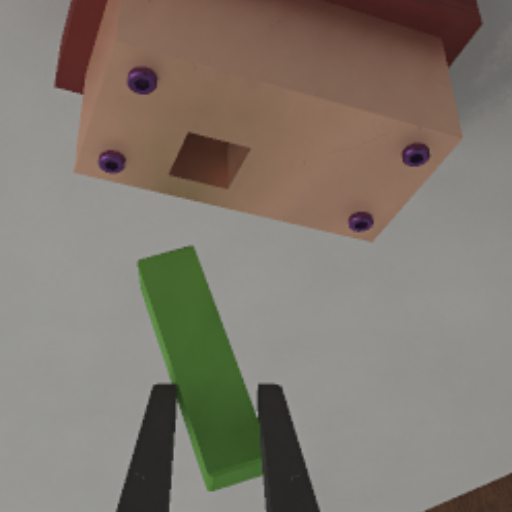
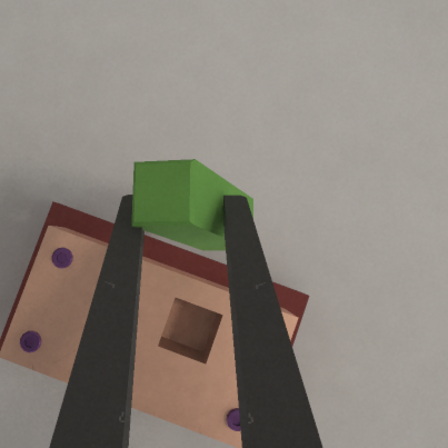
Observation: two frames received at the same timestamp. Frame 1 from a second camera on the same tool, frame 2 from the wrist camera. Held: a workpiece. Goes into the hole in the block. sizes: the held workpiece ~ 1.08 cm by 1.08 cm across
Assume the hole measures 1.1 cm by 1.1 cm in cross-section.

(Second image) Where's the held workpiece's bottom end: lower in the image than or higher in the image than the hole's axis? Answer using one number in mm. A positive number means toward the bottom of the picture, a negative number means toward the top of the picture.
-22

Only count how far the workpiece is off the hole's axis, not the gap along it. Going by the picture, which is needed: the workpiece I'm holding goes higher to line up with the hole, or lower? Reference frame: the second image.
lower

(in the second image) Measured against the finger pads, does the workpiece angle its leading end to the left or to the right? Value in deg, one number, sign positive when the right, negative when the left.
18.5

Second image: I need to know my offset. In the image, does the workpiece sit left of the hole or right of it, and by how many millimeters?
Right of it, 8 mm

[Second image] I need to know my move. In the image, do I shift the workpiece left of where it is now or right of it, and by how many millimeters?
Left of it, 8 mm

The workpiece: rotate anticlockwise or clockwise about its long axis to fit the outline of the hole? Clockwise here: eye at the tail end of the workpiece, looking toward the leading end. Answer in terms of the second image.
clockwise

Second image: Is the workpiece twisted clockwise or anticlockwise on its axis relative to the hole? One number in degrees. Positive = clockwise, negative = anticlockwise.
-19.6

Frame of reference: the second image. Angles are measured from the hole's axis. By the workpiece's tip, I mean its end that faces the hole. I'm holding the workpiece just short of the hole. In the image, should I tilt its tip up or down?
Up

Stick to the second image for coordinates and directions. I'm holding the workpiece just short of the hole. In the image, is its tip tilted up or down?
Down

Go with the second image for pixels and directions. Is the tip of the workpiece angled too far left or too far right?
Too far right

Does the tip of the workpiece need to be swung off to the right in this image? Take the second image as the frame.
No.
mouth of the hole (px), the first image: [208, 161]
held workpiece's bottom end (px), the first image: [165, 265]
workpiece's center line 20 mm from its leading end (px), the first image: [197, 357]
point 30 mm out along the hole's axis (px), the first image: [207, 311]
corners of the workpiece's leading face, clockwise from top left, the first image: [139, 259], [189, 245], [189, 270], [142, 283]
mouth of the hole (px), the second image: [190, 330]
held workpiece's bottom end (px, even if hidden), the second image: [229, 225]
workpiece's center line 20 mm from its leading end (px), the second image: [202, 211]
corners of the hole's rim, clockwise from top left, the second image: [175, 297], [223, 314], [205, 364], [157, 346]
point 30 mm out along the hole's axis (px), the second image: [192, 349]
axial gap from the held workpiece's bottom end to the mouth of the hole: 6 mm
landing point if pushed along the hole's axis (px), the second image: [227, 225]
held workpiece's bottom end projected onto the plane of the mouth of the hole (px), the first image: [166, 241]

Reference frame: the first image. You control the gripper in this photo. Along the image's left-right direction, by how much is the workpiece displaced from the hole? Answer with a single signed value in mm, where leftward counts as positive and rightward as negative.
+7 mm

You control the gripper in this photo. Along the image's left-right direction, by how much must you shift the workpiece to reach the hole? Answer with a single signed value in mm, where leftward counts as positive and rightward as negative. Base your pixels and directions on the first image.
-7 mm
